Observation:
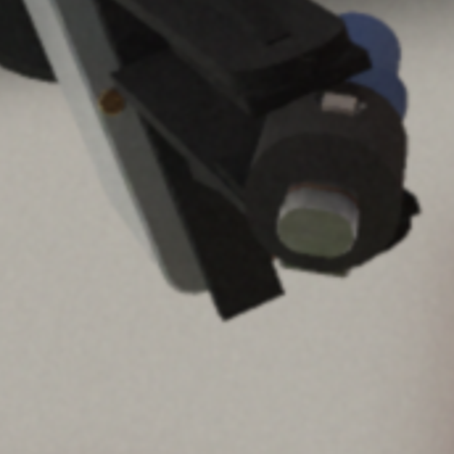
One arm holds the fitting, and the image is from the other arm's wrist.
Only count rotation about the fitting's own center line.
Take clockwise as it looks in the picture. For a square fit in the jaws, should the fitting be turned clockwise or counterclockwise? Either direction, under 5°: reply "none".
Counterclockwise
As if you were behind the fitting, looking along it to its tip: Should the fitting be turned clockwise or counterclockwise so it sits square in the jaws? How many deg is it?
Clockwise, 26°
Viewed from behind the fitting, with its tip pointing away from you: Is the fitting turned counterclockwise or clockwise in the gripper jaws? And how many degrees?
Counterclockwise, 26°
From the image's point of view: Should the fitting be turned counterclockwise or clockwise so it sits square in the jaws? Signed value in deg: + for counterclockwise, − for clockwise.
26
